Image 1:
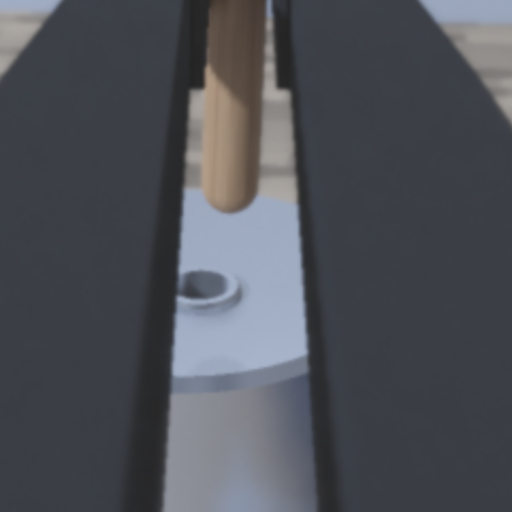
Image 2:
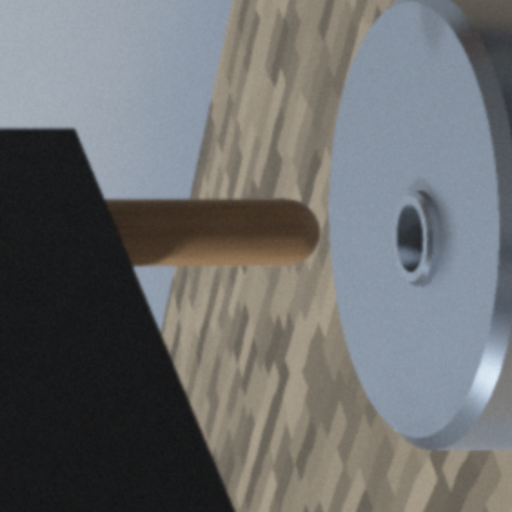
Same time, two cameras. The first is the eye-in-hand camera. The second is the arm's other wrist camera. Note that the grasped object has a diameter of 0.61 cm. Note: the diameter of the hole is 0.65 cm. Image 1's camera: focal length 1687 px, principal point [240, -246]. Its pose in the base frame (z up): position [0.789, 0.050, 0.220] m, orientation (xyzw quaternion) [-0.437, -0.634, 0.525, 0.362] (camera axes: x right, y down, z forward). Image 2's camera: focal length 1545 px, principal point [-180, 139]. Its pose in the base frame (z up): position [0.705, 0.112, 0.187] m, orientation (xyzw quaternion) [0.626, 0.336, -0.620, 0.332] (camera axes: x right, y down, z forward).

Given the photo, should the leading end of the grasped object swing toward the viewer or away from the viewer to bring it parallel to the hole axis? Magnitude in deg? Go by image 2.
4° toward

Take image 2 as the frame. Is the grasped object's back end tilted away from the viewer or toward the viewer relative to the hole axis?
Toward

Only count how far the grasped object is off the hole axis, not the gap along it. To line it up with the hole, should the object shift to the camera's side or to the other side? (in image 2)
the other side

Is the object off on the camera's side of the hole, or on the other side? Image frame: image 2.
the camera's side

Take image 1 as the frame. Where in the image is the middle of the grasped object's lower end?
[229, 209]

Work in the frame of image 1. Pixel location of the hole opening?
[200, 284]

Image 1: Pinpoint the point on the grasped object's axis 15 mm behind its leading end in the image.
[234, 78]

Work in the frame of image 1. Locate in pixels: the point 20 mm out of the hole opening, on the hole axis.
[199, 110]

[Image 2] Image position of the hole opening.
[409, 238]

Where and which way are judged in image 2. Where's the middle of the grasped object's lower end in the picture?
[317, 231]

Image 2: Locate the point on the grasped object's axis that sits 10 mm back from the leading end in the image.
[210, 232]

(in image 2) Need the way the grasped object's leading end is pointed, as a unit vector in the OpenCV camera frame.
[1.00, 0.00, 0.08]

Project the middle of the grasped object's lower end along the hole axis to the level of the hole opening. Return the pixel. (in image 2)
[427, 231]

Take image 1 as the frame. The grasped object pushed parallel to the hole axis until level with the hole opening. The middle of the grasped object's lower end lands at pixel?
[229, 298]
